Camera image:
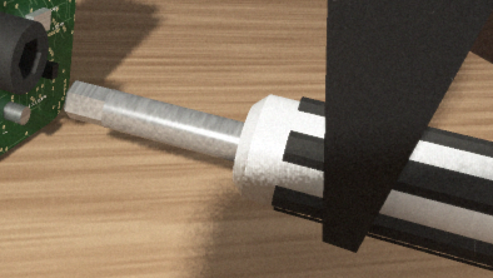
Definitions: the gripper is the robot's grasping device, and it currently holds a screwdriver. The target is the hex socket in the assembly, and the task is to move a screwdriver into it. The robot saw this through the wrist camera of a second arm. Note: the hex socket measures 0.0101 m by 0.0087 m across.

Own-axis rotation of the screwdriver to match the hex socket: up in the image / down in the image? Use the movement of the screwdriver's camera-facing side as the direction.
Up
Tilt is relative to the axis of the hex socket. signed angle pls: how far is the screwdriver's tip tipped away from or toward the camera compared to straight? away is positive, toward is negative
-4°
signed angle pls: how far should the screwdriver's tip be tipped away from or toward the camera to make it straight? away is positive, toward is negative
+4°
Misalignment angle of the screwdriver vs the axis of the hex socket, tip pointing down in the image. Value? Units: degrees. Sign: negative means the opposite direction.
2
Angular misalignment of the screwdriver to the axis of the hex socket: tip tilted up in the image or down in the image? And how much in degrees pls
Down, 2°
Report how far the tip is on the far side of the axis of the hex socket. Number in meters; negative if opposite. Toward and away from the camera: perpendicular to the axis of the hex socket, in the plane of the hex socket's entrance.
0.0133
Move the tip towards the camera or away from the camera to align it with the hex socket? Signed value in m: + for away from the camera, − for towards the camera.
-0.0133
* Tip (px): (70, 98)
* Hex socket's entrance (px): (30, 58)
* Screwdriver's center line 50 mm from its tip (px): (273, 150)
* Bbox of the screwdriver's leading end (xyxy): [64, 83, 77, 113]
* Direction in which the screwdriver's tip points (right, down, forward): [-0.93, -0.26, 0.26]
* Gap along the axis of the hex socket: 0.0064 m
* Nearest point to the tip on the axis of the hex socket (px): (54, 65)
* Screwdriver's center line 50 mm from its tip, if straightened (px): (269, 158)
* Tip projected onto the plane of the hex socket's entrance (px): (48, 91)
